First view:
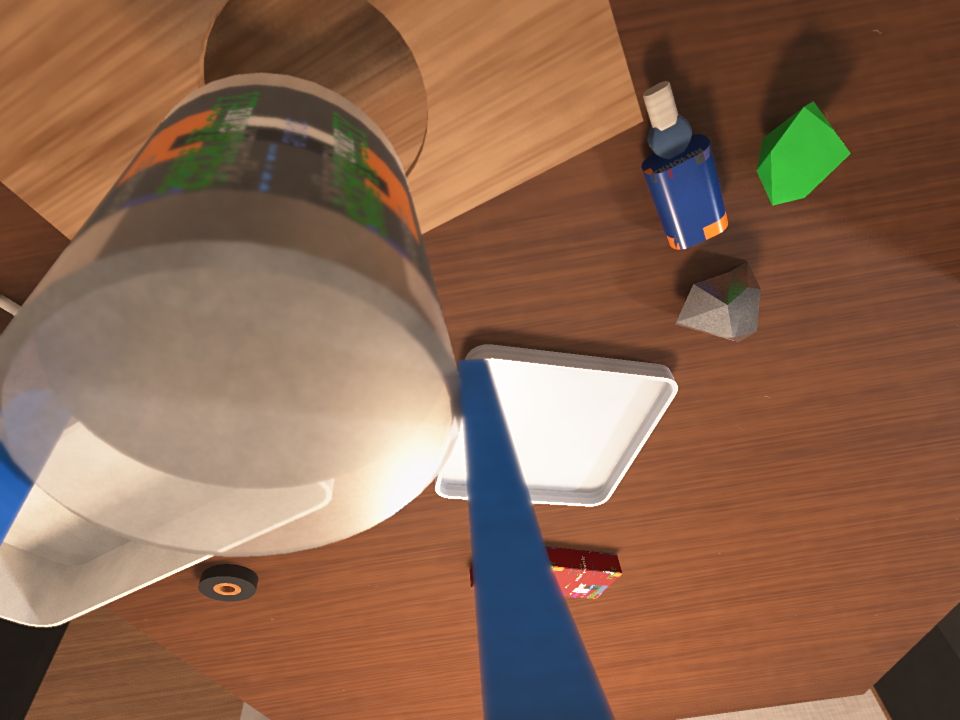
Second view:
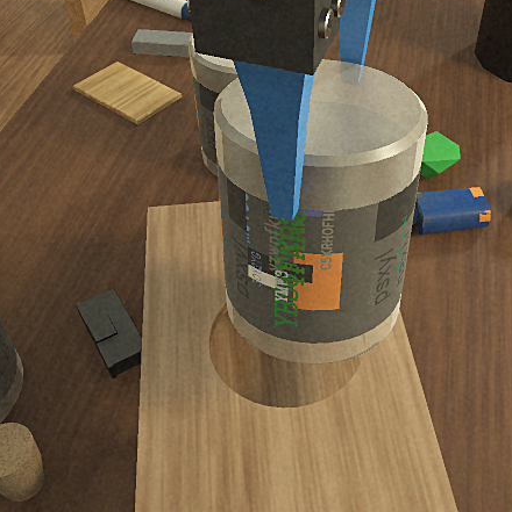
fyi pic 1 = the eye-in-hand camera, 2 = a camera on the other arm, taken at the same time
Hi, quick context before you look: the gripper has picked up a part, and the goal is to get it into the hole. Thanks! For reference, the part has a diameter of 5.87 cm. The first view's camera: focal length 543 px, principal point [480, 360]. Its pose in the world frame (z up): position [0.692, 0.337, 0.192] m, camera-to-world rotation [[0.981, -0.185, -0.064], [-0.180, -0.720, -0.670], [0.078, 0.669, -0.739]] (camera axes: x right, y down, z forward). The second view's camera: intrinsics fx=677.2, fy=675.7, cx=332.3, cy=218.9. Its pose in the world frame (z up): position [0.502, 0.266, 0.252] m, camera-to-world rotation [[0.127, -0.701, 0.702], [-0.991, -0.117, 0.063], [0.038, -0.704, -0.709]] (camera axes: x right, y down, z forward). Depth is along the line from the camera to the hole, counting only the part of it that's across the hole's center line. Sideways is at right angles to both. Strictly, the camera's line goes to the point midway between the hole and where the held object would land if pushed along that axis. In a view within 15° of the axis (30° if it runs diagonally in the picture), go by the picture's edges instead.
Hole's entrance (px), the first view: [317, 110]
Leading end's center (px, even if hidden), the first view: [287, 205]
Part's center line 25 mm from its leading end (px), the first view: [280, 256]
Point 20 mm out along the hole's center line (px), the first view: [305, 136]
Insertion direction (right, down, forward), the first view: [-0.08, -0.67, 0.74]
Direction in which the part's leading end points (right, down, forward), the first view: [-0.20, -0.63, 0.75]
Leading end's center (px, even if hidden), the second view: [313, 301]
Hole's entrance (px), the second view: [287, 337]
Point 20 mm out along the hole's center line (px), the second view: [287, 305]
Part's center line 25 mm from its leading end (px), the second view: [315, 245]
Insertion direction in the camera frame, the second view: [-0.04, 0.70, 0.71]
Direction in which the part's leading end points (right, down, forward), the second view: [-0.05, 0.79, 0.61]
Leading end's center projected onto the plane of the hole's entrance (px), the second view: [311, 355]
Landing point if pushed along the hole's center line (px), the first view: [308, 152]
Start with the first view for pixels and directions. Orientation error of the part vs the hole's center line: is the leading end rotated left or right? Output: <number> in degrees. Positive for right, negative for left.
-5
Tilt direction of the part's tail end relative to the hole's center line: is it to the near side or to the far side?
Near side
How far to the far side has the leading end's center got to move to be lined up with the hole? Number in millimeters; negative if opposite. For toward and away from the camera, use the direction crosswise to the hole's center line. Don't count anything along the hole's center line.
-12.1
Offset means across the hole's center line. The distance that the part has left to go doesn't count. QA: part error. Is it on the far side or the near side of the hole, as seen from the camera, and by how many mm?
Far side, 12.1 mm
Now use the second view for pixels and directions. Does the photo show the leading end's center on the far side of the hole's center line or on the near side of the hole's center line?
Near side
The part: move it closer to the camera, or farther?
Farther
